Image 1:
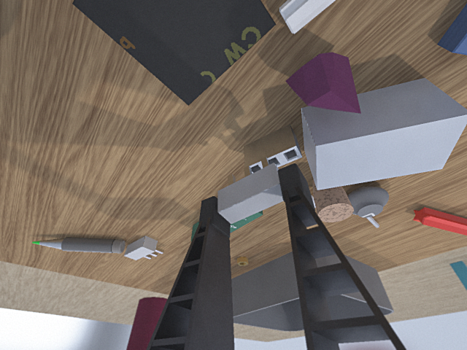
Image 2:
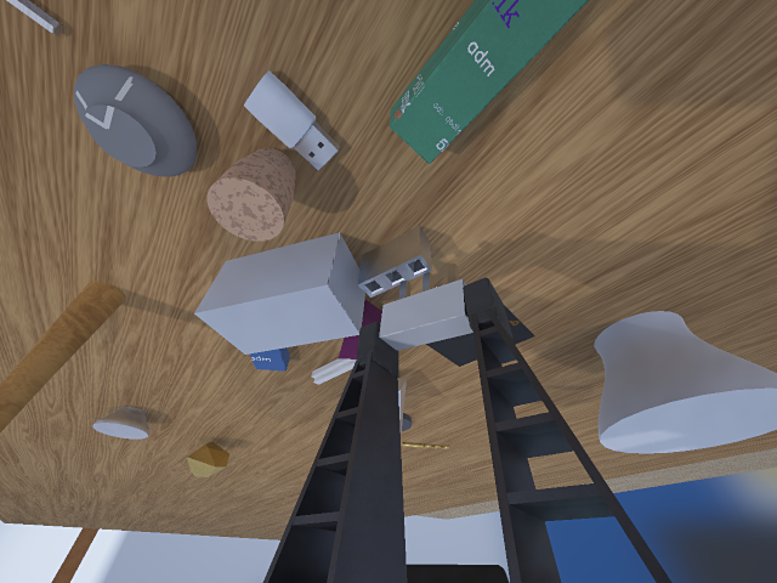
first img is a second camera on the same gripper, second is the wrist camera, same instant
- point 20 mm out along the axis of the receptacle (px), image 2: [392, 311]
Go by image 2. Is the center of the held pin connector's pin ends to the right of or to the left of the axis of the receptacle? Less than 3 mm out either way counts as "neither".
right
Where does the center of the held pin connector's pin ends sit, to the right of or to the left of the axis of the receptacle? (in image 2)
right
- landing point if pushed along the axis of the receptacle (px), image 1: [247, 166]
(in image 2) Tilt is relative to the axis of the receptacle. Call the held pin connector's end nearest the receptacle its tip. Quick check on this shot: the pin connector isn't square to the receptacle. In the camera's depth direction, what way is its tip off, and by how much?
Toward the camera, 6°
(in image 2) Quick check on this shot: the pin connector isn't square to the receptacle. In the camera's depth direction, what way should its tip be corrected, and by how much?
Away from the camera, 6°
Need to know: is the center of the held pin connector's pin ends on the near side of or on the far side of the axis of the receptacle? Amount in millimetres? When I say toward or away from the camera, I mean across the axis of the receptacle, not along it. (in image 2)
2.7 mm to the near side
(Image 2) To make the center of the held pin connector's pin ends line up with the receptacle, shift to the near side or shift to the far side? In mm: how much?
2.7 mm to the far side
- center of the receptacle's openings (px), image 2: [394, 277]
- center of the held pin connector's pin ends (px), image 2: [428, 275]
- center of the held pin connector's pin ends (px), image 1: [247, 168]
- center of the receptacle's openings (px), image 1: [272, 162]
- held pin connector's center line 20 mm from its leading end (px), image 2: [427, 312]
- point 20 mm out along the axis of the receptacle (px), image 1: [276, 187]
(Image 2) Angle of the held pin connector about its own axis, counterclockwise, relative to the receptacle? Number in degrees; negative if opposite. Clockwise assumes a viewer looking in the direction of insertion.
0
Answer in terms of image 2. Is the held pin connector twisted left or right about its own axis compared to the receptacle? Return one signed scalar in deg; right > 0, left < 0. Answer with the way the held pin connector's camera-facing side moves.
0
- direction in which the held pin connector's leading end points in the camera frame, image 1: [-0.06, -0.66, 0.75]
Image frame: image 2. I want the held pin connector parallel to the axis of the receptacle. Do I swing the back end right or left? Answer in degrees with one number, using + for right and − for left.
4
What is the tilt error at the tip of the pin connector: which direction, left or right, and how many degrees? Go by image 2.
Right, 4°
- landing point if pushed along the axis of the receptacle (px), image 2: [428, 272]
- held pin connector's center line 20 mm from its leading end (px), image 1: [251, 191]
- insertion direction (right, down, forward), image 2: [0.00, -0.73, 0.68]
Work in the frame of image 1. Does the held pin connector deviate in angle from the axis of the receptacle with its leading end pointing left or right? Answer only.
left
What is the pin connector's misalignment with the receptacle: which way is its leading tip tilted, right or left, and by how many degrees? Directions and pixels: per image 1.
Left, 5 degrees
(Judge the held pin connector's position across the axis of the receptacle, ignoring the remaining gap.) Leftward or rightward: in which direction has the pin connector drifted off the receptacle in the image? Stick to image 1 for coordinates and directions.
Leftward
